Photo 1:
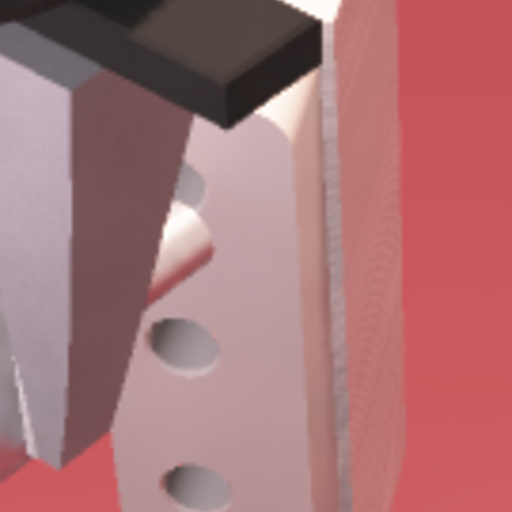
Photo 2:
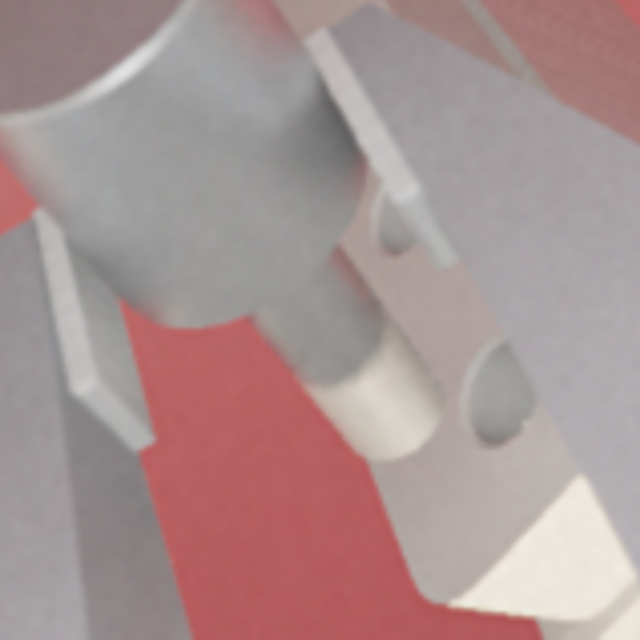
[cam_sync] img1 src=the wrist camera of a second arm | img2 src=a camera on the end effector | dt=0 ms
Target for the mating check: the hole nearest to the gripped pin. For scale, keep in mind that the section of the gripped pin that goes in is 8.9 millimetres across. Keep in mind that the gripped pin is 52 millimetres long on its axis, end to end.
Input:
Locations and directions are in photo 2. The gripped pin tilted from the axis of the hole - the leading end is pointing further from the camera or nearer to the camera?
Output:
further

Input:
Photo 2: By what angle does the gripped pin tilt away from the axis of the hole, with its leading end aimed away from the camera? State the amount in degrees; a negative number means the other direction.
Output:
18

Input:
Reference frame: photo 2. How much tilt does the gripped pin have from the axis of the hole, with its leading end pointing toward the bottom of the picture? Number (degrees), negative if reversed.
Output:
23

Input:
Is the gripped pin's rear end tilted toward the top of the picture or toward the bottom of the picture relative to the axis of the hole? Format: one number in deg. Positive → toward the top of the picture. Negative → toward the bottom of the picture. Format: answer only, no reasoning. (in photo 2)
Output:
23

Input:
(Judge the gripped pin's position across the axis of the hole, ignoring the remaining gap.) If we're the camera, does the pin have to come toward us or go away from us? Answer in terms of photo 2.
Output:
toward us

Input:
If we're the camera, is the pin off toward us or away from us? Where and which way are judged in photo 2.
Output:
away from us

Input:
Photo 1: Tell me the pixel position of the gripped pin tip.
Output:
x=186, y=233

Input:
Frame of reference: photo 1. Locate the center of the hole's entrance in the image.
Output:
x=166, y=187

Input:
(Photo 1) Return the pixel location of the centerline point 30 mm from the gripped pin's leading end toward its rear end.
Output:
x=8, y=363

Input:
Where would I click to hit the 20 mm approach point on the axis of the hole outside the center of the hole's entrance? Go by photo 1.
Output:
x=125, y=294

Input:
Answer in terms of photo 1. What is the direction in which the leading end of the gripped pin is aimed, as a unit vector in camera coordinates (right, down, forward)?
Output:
[0.62, -0.52, 0.59]

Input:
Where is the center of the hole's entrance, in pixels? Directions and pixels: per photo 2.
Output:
x=499, y=390

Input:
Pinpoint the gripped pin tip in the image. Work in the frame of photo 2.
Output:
x=395, y=414

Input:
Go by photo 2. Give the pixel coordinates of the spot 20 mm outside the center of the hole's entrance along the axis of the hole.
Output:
x=318, y=343

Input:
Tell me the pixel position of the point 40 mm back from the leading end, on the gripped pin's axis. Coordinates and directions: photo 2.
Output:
x=167, y=118

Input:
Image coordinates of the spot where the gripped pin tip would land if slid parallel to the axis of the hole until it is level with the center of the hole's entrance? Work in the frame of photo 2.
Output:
x=468, y=431

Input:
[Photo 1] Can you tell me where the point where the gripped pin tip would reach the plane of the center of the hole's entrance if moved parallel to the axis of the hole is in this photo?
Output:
x=202, y=189

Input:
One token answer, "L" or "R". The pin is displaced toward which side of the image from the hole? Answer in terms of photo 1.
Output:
R
